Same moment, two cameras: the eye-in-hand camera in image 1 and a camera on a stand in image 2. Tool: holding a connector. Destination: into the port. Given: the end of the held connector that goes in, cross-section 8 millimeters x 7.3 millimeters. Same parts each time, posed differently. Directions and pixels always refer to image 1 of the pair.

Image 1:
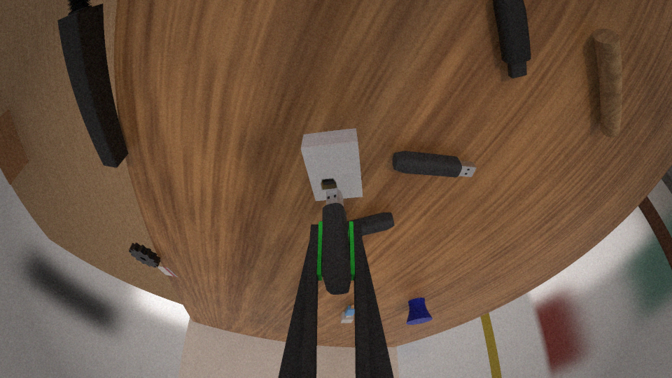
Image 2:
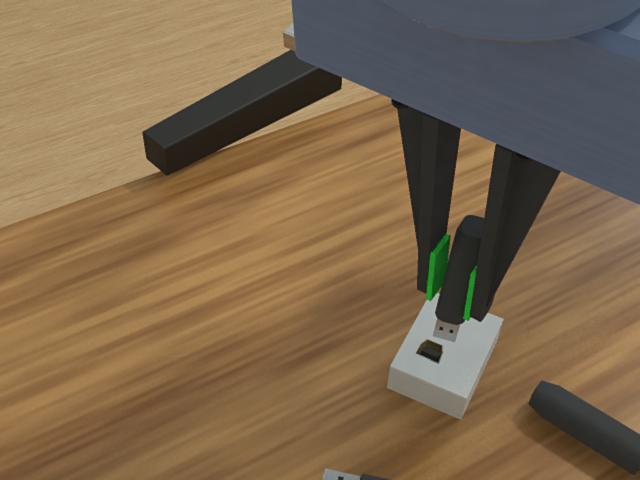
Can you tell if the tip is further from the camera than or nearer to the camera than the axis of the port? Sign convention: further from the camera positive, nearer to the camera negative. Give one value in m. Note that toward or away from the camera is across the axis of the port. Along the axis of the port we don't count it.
-0.0029

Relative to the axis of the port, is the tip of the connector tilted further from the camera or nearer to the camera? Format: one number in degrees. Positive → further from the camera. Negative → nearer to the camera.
0

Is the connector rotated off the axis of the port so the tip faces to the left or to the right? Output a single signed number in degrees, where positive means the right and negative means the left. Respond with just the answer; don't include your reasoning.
-2

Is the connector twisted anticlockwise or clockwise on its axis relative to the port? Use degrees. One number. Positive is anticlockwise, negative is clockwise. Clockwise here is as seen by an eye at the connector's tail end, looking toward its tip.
10
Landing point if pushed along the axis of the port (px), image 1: (333, 180)
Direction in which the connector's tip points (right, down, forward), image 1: [-0.04, -0.71, 0.71]

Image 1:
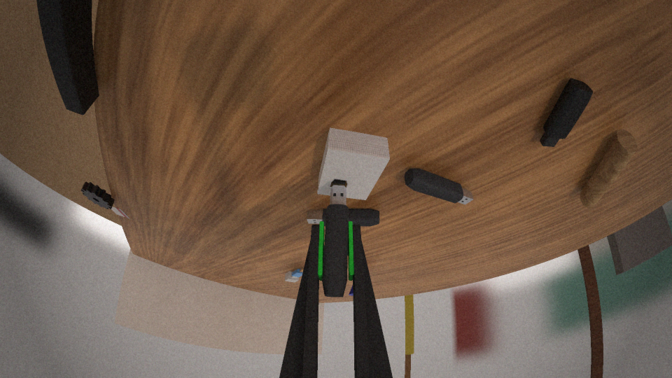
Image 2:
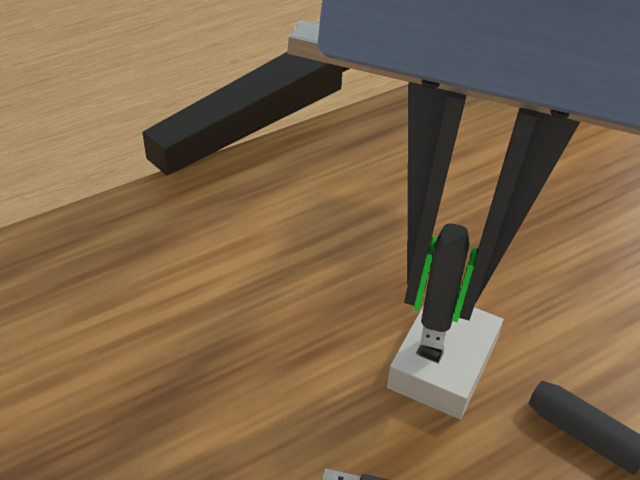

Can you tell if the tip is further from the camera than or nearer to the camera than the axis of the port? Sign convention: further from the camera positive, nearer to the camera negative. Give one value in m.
-0.0018

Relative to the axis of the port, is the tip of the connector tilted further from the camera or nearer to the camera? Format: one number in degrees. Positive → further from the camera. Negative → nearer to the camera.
0

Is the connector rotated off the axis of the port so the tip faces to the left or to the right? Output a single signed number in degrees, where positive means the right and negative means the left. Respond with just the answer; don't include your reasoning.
0

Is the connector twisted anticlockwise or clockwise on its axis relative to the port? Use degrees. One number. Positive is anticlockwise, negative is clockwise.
11
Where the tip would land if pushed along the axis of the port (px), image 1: (338, 182)
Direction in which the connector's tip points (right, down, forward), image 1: [0.04, -0.85, 0.53]

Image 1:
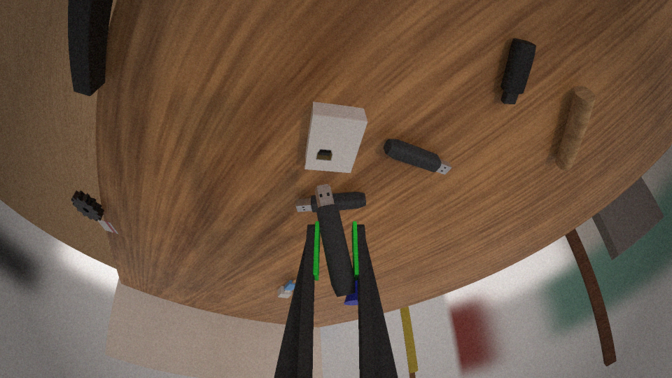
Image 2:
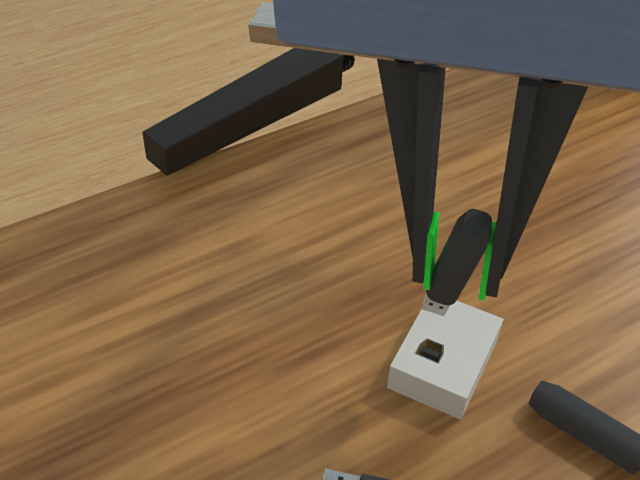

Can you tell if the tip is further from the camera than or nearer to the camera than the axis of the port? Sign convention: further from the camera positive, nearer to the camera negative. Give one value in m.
-0.0003

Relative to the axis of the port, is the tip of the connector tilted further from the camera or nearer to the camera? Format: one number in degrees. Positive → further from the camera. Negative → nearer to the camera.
-12

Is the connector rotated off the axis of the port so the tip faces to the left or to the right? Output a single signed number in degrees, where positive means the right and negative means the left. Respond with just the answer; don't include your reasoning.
-9

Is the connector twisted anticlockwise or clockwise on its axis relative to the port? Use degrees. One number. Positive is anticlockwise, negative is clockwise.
11
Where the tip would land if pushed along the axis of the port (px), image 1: (321, 154)
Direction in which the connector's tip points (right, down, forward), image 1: [-0.21, -0.87, 0.44]
